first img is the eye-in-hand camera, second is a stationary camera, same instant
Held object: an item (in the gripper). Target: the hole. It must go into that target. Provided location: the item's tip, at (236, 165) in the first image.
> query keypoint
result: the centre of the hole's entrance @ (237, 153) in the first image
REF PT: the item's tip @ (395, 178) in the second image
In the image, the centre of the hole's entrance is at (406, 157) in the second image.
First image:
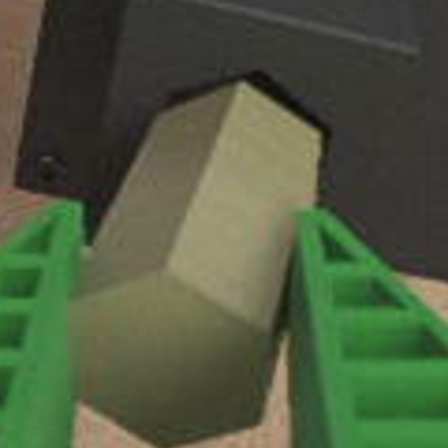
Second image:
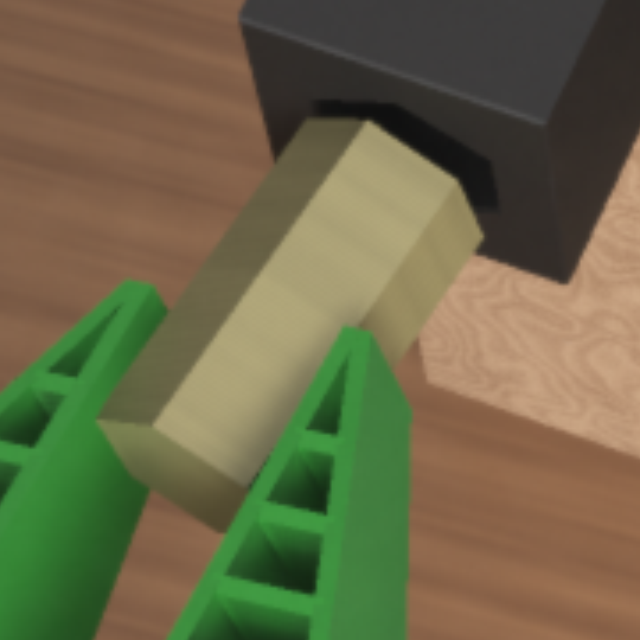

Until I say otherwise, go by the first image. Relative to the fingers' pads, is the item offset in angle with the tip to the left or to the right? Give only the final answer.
Right
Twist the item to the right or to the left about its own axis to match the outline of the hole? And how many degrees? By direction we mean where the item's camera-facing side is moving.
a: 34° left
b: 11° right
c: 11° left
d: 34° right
b
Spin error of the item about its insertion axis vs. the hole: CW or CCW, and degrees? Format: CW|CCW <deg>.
CCW 11
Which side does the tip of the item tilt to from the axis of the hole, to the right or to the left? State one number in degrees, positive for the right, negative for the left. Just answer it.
8
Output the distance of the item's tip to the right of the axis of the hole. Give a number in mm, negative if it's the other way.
0.0
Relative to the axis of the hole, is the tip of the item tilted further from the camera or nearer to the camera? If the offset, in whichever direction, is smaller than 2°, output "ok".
ok
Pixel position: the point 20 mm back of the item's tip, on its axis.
(203, 258)
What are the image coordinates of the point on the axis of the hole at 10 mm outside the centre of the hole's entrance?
(234, 199)
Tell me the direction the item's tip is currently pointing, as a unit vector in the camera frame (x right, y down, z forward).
[0.20, -0.47, 0.86]
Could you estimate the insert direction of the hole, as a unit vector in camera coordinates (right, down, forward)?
[0.06, -0.50, 0.86]
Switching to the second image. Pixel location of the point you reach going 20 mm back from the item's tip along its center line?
(287, 333)
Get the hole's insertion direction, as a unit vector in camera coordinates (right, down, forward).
[0.34, -0.79, 0.51]
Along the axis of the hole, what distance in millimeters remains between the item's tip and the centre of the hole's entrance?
2.6 mm
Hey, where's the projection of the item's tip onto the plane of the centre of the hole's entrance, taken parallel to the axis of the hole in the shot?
(405, 157)
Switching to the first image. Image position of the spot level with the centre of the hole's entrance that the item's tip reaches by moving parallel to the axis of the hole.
(237, 153)
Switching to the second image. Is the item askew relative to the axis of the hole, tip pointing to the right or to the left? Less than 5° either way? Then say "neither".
Right
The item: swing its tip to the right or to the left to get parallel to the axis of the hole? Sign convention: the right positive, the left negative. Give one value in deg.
-8
